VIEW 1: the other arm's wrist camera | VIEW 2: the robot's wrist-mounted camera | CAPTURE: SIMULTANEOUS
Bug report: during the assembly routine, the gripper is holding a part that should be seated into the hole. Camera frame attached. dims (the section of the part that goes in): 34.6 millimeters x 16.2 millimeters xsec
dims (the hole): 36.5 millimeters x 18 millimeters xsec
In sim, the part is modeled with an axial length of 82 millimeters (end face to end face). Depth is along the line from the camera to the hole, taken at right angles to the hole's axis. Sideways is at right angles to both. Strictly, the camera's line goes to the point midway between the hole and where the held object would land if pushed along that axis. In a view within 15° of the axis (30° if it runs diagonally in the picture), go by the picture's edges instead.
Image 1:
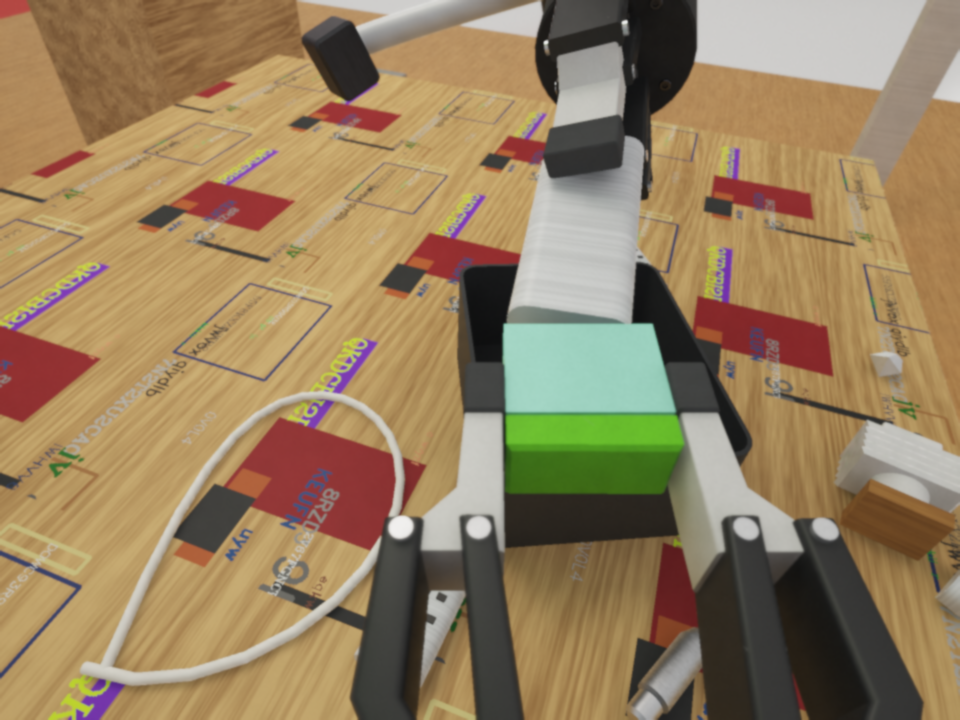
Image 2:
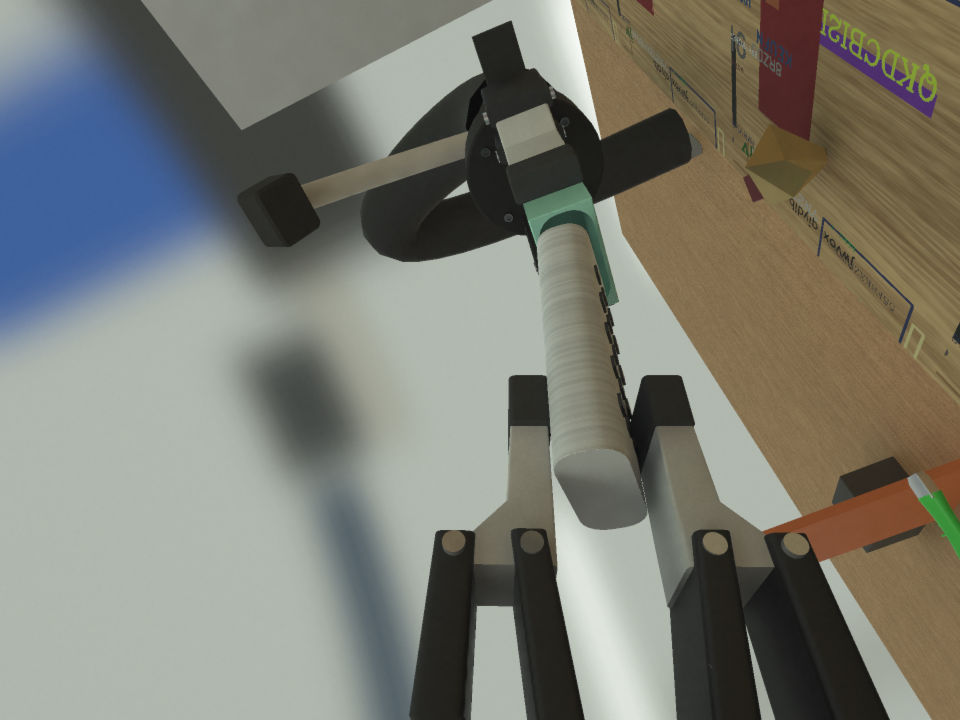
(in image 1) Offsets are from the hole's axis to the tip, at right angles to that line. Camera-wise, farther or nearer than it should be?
Nearer
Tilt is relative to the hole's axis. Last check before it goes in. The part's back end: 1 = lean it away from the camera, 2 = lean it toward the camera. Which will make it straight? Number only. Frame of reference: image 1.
1
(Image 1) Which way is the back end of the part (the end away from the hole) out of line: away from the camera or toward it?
Toward it
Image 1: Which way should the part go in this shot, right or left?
It should go right.
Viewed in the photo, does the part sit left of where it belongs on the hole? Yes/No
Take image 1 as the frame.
Yes
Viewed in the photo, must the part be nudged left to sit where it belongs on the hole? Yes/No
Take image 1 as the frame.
No
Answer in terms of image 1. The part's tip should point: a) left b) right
b
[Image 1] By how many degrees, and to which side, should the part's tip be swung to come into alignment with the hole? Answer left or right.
12 degrees, right
